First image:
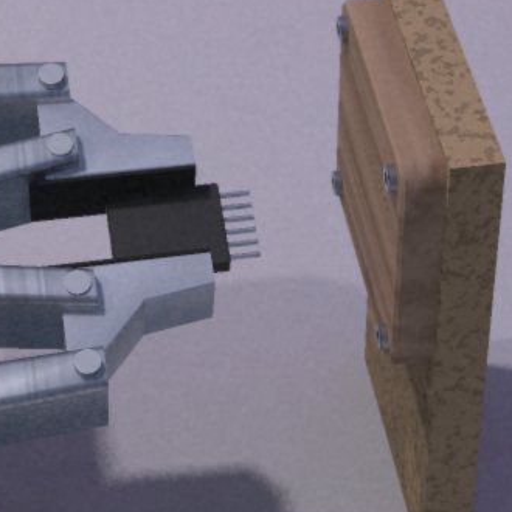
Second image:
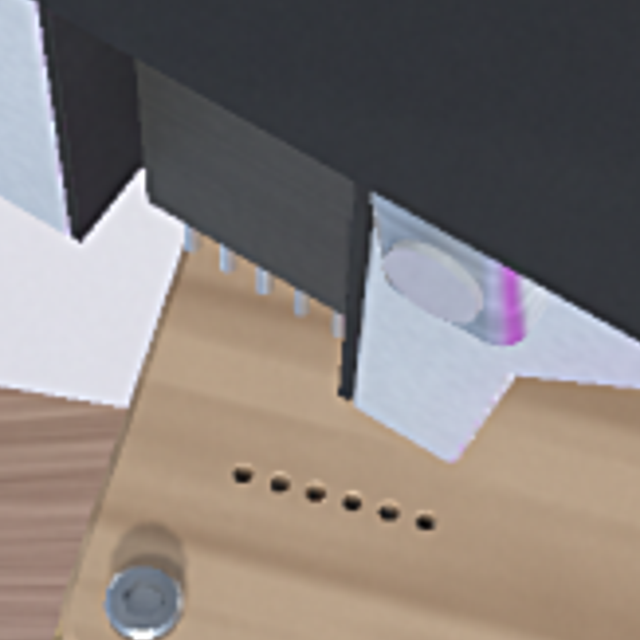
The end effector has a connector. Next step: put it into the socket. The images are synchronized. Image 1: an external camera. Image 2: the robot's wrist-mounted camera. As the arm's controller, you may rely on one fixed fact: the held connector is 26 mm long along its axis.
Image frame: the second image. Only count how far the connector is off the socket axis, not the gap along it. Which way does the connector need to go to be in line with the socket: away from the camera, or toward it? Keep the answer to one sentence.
It needs to go toward the camera.

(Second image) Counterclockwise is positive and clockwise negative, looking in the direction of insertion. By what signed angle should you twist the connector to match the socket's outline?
+18°

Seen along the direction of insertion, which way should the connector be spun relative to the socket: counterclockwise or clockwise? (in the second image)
It should be spun counterclockwise.

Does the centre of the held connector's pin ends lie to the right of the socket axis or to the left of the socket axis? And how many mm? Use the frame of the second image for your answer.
3.9 mm left

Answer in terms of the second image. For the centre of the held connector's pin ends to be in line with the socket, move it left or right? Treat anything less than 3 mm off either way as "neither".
Right
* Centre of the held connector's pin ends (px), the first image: (254, 223)
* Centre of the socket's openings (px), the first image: (380, 187)
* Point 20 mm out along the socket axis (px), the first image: (271, 199)
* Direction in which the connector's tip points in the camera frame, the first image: [0.98, -0.10, 0.16]
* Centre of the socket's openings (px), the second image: (334, 496)
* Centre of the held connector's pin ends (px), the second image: (283, 298)
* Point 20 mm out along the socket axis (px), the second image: (346, 365)
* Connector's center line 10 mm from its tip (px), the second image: (286, 211)
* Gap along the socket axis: 23.8 mm
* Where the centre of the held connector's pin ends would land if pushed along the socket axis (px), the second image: (278, 462)
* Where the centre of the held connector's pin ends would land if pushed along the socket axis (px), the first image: (385, 208)
